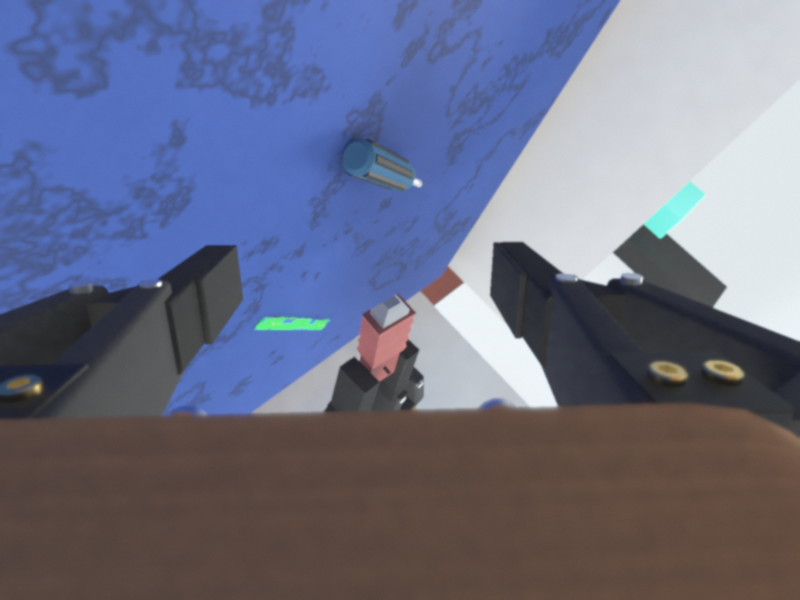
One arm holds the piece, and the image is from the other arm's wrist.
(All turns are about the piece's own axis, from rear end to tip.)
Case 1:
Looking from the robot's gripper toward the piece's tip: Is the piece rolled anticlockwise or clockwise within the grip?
Anticlockwise
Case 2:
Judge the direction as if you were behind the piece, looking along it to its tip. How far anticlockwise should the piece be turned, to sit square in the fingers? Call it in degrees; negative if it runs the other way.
-6
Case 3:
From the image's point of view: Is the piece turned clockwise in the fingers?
Yes
